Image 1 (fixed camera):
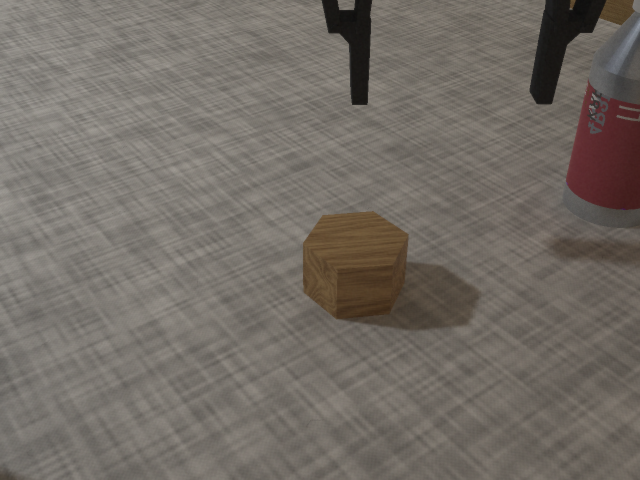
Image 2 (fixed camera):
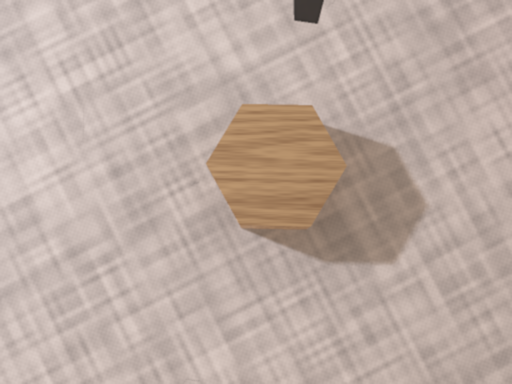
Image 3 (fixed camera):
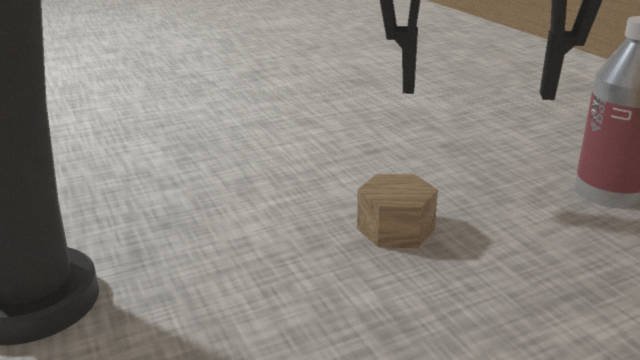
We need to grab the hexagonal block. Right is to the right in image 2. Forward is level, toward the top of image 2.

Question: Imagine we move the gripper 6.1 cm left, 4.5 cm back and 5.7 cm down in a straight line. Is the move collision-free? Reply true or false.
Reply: true
